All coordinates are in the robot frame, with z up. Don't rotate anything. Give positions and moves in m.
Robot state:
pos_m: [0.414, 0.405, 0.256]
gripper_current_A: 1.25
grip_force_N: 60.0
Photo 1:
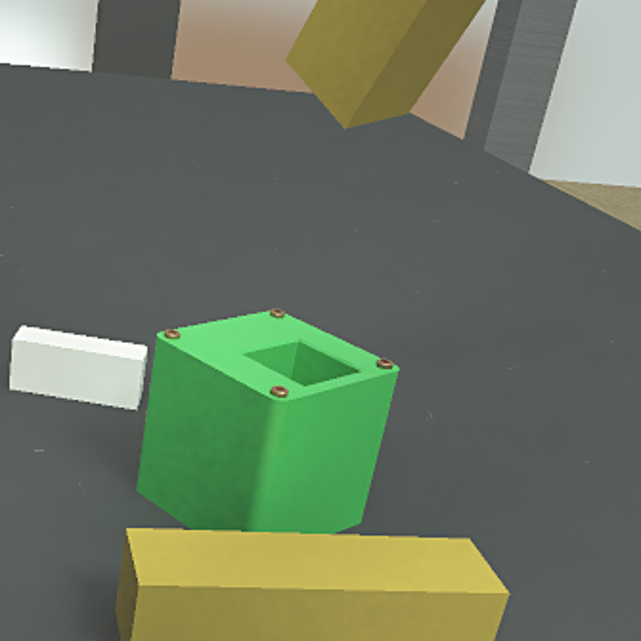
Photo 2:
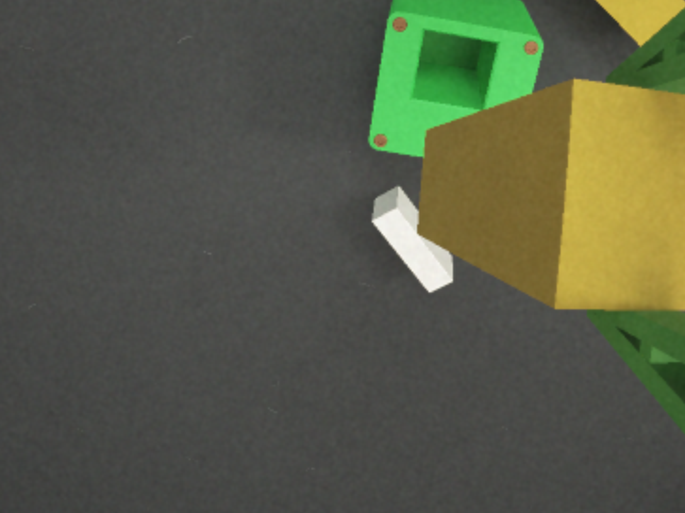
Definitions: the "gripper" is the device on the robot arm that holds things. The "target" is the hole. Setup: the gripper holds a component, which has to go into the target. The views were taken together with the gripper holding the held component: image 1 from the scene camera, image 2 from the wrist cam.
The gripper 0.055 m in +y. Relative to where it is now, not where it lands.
[0.000, 0.055, 0.000]
